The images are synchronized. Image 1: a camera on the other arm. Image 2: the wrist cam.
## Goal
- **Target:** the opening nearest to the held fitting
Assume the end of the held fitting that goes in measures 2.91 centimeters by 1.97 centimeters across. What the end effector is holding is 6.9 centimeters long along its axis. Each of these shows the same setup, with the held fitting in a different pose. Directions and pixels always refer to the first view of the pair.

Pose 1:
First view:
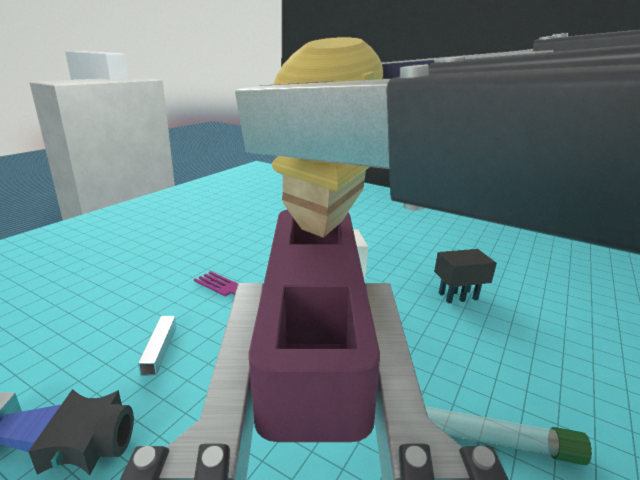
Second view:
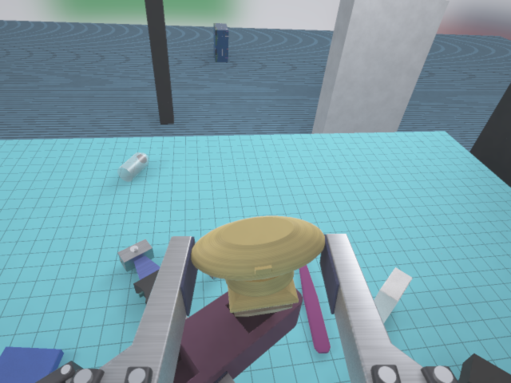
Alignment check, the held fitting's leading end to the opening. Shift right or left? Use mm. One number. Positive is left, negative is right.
+3
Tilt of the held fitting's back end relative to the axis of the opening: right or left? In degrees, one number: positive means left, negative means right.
-3
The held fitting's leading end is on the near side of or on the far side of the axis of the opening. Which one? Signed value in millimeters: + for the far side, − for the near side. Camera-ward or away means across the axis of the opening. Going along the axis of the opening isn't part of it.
0
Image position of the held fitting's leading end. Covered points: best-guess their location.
(322, 225)

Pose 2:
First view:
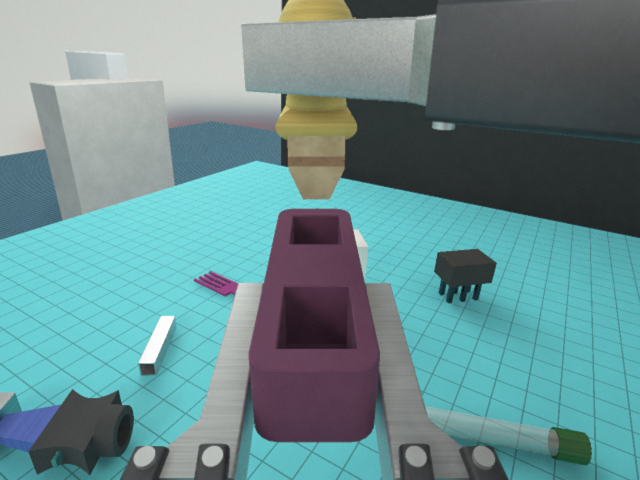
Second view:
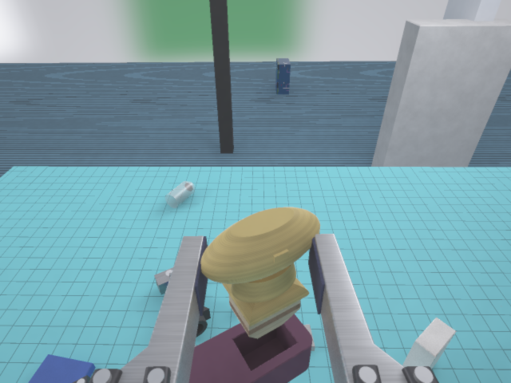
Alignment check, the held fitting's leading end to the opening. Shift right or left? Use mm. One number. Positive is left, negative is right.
0
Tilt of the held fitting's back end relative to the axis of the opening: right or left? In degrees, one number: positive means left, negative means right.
0
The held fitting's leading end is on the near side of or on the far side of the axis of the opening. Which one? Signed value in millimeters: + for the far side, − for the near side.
0
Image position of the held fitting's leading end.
(316, 193)
